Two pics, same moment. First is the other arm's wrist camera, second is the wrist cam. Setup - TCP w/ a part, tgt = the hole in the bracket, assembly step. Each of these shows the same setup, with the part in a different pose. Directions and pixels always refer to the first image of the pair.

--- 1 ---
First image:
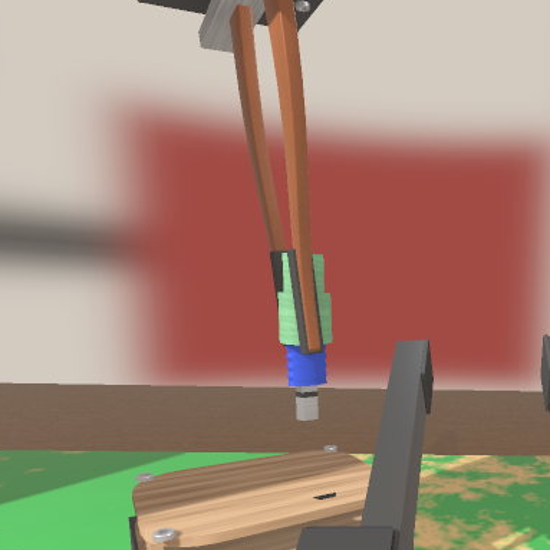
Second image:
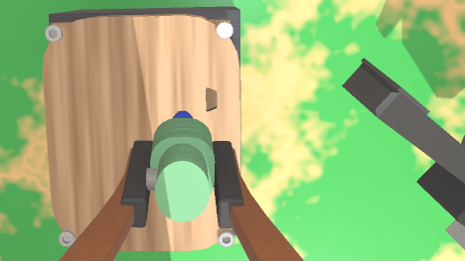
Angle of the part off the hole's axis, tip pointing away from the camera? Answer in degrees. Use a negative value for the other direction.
3
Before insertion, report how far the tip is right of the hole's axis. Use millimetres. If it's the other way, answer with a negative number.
-6
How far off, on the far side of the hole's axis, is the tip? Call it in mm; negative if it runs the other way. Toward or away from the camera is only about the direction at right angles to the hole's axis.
8

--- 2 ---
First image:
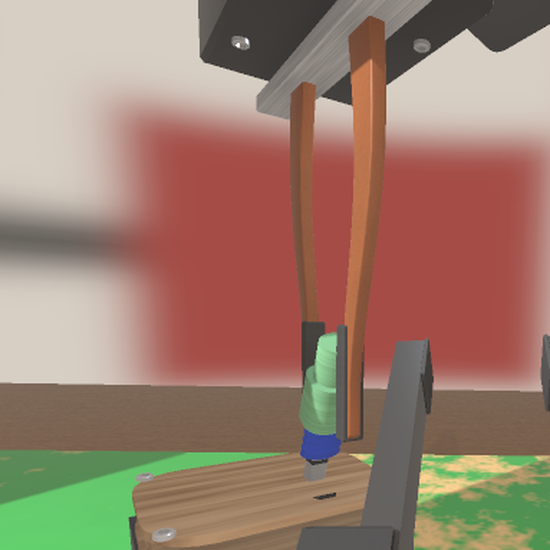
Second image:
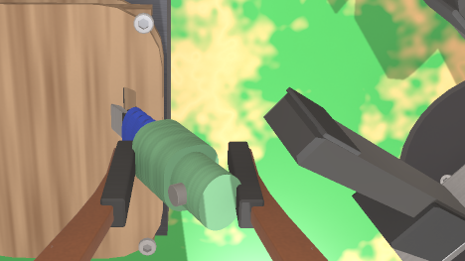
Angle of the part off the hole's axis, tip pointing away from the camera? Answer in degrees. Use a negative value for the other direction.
28
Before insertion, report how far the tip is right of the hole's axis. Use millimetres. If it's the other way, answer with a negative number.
-4
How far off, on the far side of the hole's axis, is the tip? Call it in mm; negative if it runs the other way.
3

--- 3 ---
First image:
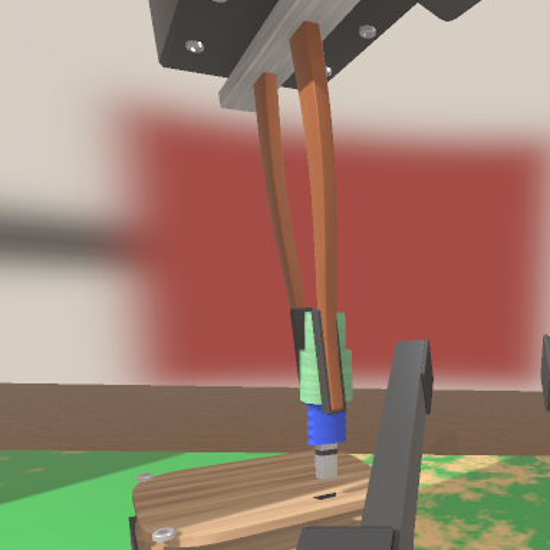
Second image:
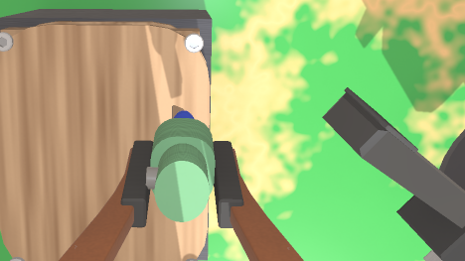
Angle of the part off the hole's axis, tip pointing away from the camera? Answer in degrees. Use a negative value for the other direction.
0
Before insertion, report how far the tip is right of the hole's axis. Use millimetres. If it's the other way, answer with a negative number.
1
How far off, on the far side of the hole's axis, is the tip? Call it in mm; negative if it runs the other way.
-2

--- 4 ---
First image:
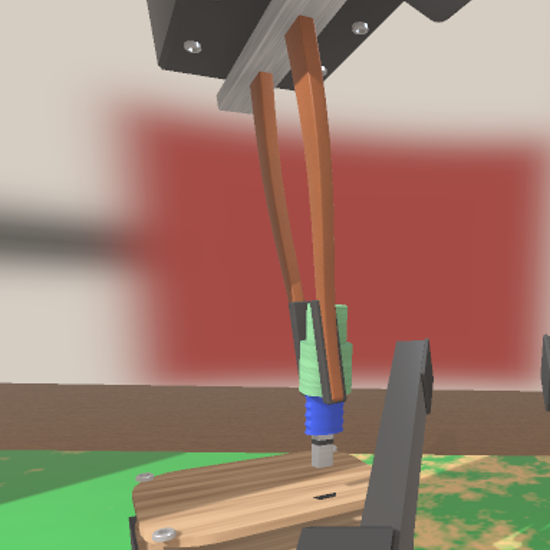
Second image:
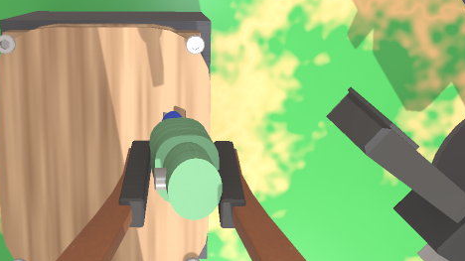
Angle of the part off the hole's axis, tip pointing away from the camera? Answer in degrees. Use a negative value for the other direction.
5
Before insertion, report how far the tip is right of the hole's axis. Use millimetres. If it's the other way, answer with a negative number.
-1
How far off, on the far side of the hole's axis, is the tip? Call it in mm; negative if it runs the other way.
4
